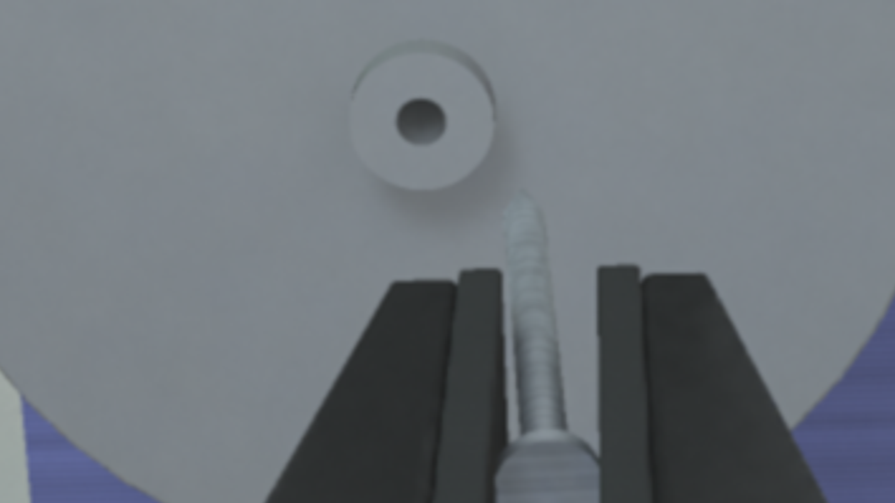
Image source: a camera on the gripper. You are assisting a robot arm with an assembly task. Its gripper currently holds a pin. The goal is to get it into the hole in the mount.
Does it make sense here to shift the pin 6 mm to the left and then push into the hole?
No. Tilt the pin's back end 4 deg to the left and 3 deg toward the viewer, pivoting on its tip. Then make that move, and push it straight in.
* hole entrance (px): (421, 121)
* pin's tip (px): (521, 191)
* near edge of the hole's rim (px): (423, 98)
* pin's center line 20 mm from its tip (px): (537, 365)
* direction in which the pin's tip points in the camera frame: [-0.06, -0.33, 0.94]
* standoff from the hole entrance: 9 mm
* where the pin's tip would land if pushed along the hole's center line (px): (524, 137)
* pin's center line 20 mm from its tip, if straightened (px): (512, 341)
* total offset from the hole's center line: 6 mm
